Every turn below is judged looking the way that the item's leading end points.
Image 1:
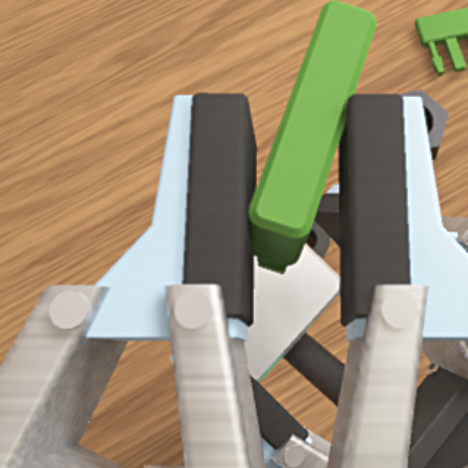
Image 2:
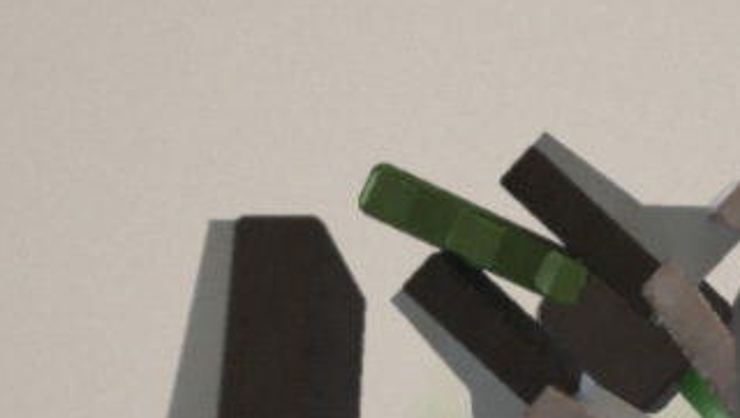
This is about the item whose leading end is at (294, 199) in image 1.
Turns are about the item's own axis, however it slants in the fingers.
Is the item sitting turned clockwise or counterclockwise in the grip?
Clockwise
